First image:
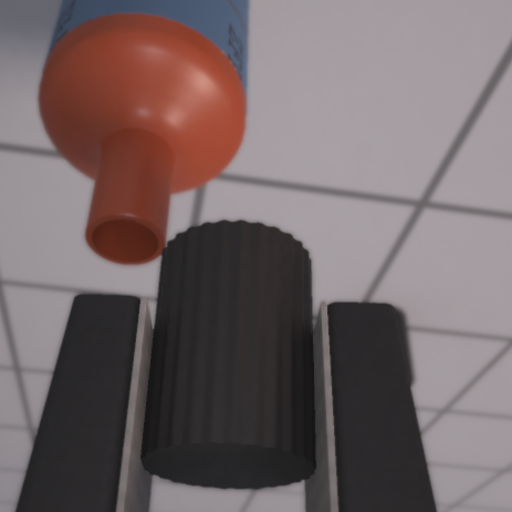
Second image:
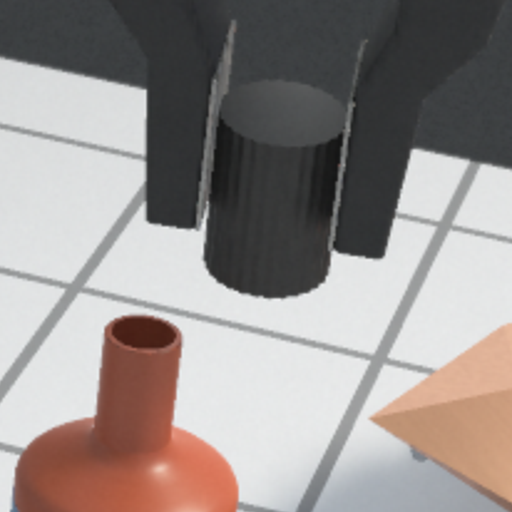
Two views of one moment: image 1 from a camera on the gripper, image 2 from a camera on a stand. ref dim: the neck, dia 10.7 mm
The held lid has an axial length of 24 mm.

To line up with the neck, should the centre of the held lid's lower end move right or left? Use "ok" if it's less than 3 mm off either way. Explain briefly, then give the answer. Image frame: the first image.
Leading end at [236, 264], neck at [125, 241]
Gap along the axis ≈ 9.3 mm
Pushed straight on, it lands at [237, 203]
Its miss has a component of 108.6 px right
Scale that way ≈ 7.92 px/mm
Offset = 108.6 / 7.92 = 13.7 mm
=> left

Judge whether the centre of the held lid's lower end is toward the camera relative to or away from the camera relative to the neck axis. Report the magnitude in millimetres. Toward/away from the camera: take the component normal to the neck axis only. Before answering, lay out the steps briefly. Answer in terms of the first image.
The first image: leading end at [236, 264], neck at [125, 241]
The second image: leading end at [266, 263], neck at [143, 333]
Let g be the gap along the axis, d the offset away from the first image's camera, and s the offset to the right in the first image
s ≈ 13.7 mm
In the first image it looks 0.5 mm out along the axis: 0.78 g + 0.62 d - 0.06 s = 0.5
In the second image it looks 11.2 mm out along the axis: 0.87 g - 0.48 d - 0.1 s = 11.2
Solving: g = 9.2 mm, d = -9.5 mm
=> toward, 9.5 mm

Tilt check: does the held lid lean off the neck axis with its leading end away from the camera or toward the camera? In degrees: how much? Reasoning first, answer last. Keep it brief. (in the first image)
If it were straight, the held lid would be seen about 52° from end-on
It's seen about 58° from end-on
Its tail end leans 58 - 52 = 6° away from the camera, so its leading end points toward the camera
=> toward, 6°
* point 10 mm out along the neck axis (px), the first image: [116, 304]
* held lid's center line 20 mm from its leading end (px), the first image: [229, 433]
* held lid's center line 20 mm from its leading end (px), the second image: [280, 136]
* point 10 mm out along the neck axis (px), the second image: [151, 268]
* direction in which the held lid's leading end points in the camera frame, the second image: [-0.08, 0.83, 0.56]
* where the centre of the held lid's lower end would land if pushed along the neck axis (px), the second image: [258, 322]

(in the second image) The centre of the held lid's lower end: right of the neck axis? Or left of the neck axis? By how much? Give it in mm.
right, 15.2 mm
